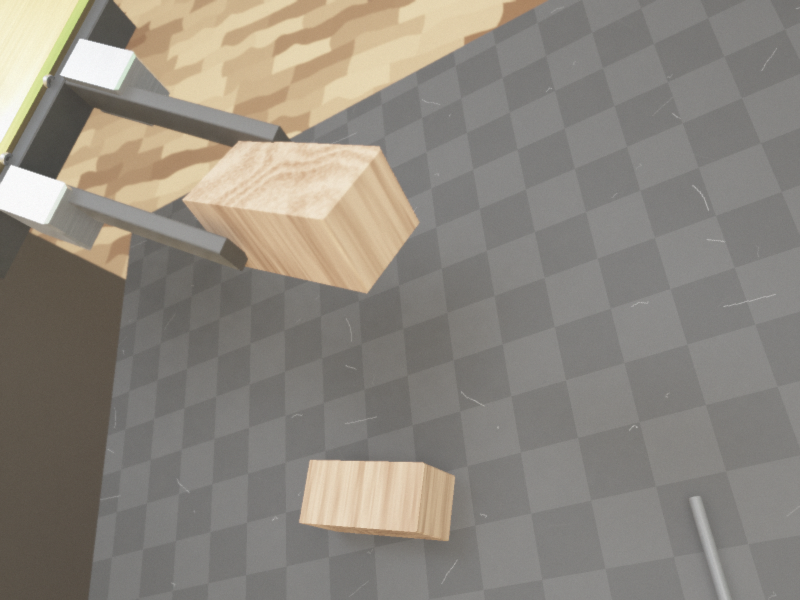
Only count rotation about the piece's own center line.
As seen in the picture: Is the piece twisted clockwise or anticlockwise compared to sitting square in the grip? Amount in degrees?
19° clockwise
